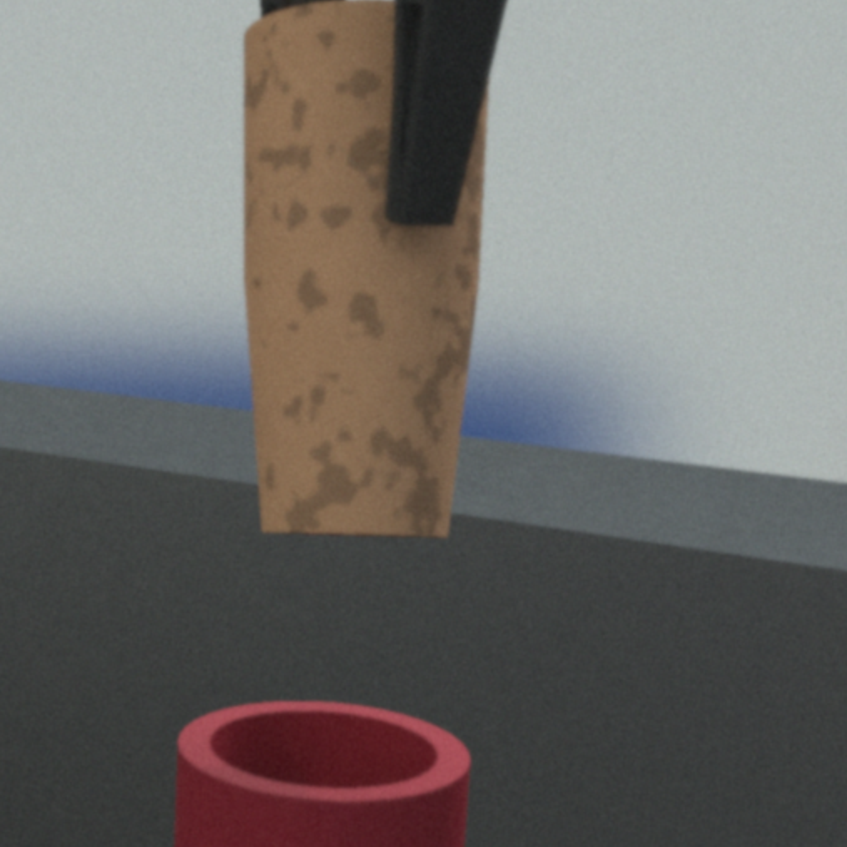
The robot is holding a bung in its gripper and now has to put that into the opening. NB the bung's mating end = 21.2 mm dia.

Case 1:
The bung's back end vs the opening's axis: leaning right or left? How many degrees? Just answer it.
Left, 1.6°
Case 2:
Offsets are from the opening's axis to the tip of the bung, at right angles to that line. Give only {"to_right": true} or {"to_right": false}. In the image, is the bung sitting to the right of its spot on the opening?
{"to_right": true}
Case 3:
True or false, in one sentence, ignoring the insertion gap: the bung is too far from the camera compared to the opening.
False, it is not too far from the camera.
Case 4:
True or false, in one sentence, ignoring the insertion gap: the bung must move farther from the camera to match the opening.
True, it must move farther from the camera.
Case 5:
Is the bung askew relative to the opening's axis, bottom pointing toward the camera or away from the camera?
Toward
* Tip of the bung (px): (354,534)
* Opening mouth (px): (323,746)
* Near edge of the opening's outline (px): (320,787)
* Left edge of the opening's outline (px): (209,739)
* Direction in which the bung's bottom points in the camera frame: [-0.03, 1.00, -0.04]
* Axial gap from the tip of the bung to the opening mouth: 21 mm
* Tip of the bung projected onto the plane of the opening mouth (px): (341,759)
